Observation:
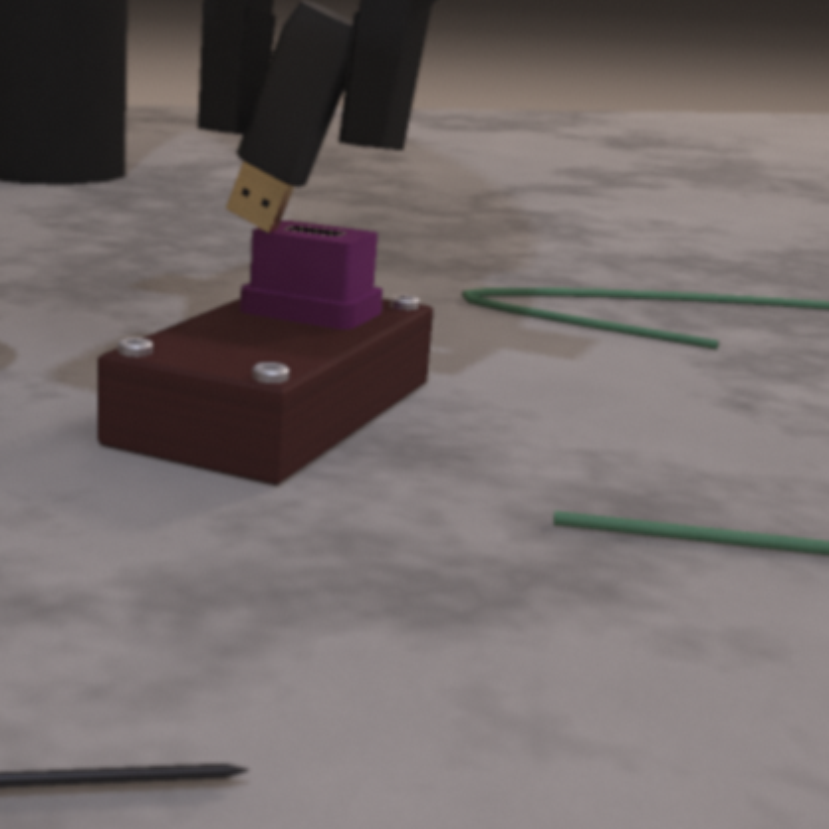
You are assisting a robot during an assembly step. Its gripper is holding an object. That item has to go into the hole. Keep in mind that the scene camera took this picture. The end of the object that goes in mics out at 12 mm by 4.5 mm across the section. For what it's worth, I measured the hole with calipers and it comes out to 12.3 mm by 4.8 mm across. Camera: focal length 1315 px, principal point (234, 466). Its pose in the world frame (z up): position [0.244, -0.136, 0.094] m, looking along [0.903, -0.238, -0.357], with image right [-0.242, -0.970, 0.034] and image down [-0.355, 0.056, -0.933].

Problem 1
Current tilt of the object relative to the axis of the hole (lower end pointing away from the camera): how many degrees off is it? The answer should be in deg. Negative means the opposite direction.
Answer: 8
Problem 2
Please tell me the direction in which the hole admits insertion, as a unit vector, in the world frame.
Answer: [0.00, 0.00, -1.00]
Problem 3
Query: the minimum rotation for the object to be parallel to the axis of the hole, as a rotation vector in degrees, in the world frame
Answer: [-15, 13, 0]
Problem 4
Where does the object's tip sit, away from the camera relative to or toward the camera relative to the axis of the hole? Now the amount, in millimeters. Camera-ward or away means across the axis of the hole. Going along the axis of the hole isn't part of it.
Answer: Can't tell exactly from this view: probably between 9.0 mm toward and 1.0 mm away. A closer look or another angle would help.
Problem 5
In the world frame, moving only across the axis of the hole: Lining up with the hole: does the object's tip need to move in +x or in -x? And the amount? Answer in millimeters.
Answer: -x, 2.9 mm
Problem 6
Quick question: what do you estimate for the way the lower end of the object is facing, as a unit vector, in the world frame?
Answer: [0.22, 0.26, -0.94]
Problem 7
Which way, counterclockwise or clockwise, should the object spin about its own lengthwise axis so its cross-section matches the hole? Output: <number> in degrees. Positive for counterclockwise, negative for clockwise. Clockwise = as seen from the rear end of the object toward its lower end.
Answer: -1
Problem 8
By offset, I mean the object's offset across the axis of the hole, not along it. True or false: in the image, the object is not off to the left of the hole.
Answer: False
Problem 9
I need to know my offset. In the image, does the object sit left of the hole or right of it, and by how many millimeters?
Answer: Left of it, 14.4 mm
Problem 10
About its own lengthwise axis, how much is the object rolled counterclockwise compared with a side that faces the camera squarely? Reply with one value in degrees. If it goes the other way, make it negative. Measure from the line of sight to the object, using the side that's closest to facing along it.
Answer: -22
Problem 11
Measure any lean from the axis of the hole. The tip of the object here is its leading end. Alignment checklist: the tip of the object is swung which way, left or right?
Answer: left
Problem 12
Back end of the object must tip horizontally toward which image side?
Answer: Left
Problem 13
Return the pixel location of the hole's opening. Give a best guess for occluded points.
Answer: (315, 231)
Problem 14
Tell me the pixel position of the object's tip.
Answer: (251, 219)
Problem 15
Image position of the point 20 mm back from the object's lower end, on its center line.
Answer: (283, 136)
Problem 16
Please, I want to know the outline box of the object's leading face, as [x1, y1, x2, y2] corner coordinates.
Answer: [224, 206, 277, 233]
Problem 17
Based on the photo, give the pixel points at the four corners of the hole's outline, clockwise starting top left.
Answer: (285, 229), (295, 226), (344, 232), (335, 236)
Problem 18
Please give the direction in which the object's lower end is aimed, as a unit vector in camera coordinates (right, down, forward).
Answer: [-0.34, 0.81, 0.47]
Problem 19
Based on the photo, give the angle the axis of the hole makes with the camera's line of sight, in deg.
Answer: 79 degrees
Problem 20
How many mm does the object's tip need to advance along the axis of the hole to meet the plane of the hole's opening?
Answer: 2.2 mm
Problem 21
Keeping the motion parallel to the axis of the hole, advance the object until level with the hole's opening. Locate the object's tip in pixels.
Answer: (250, 229)
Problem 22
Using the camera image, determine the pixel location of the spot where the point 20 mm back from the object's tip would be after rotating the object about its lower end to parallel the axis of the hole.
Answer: (254, 128)
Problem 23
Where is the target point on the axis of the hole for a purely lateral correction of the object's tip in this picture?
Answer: (315, 221)
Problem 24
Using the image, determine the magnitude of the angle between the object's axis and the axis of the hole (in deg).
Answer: 20 degrees
